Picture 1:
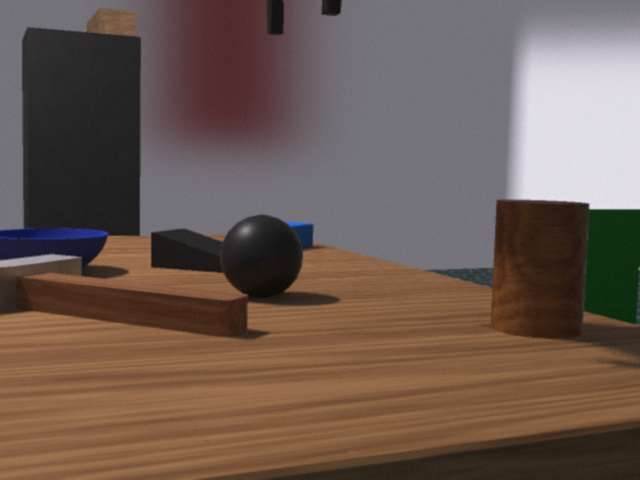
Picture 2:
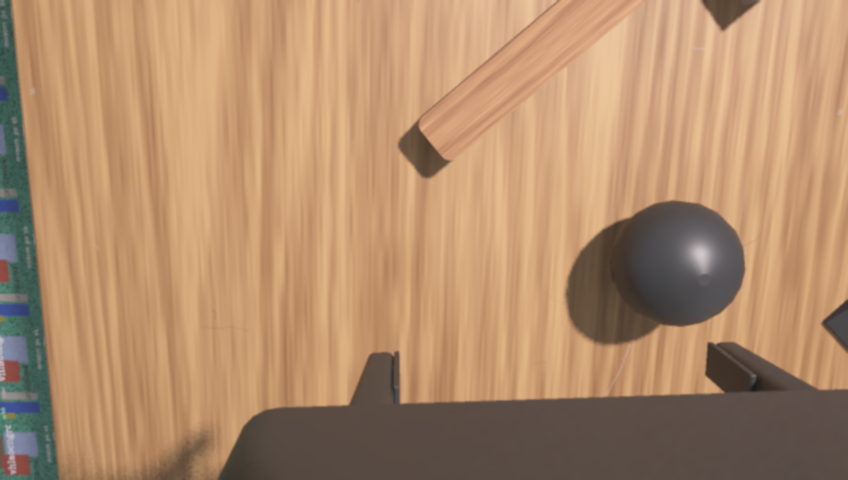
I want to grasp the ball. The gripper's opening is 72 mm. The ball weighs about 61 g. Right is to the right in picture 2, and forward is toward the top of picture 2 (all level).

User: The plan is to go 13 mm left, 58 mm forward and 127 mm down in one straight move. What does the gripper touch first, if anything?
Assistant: Nothing
